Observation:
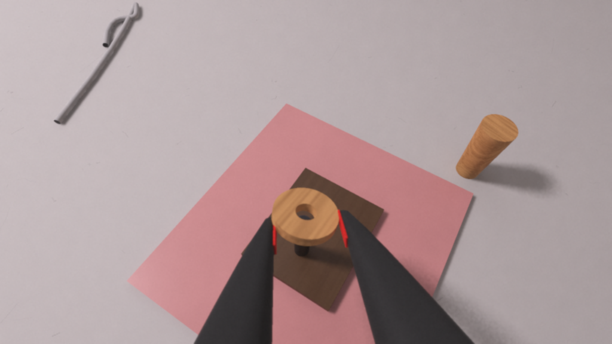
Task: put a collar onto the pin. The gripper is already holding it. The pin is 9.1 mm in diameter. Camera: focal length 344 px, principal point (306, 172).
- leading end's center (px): (304, 218)
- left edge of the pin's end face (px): (295, 221)
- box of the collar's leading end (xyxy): [271, 195, 336, 246]
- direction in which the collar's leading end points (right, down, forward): [-0.16, 0.73, 0.66]
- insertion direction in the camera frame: [-0.03, 0.54, 0.84]
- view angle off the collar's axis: 41°
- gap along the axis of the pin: 19.3 mm
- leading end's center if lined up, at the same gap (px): (304, 204)
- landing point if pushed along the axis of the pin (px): (303, 235)
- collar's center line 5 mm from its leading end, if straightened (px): (304, 214)

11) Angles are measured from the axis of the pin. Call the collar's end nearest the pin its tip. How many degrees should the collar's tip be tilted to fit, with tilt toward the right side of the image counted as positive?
7°

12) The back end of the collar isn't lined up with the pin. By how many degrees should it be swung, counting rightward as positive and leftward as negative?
-7°

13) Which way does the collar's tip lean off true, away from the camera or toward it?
Toward

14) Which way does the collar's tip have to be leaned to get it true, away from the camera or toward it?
Away

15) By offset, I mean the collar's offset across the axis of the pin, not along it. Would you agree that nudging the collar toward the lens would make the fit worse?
Yes

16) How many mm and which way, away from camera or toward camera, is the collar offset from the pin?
7.1 mm toward the camera.
